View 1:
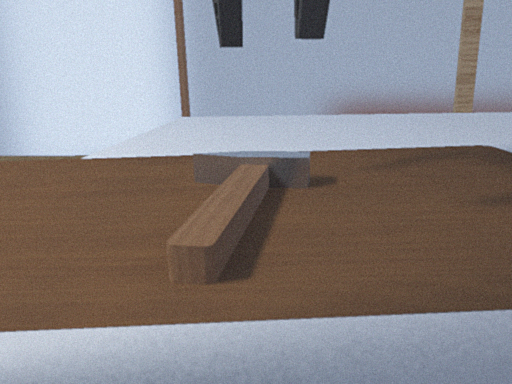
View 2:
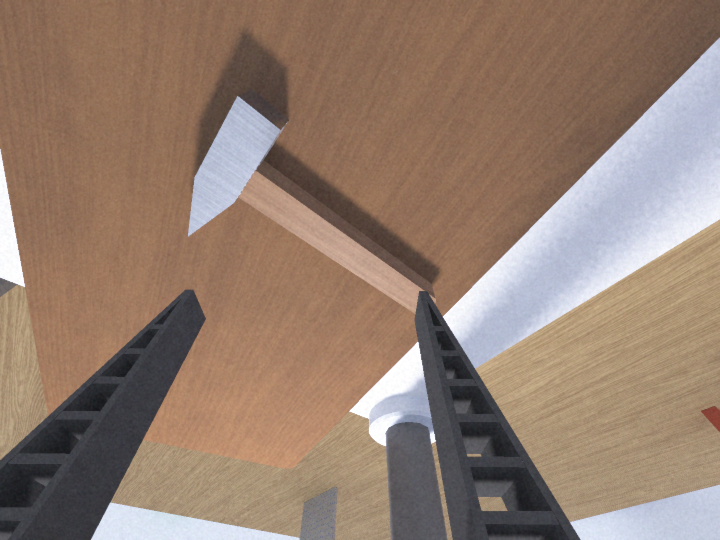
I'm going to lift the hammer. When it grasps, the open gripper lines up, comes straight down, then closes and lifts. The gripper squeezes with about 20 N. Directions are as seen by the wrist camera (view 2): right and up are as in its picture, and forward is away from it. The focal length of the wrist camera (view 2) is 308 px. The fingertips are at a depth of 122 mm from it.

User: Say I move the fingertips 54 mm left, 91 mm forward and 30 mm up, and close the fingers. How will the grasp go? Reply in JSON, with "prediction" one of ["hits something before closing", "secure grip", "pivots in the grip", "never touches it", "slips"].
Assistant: {"prediction": "hits something before closing"}

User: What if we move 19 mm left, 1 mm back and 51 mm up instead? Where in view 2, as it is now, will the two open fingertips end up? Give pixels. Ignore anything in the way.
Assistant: [148, 174] and [368, 175]

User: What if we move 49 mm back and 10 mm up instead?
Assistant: [93, 287] and [454, 289]
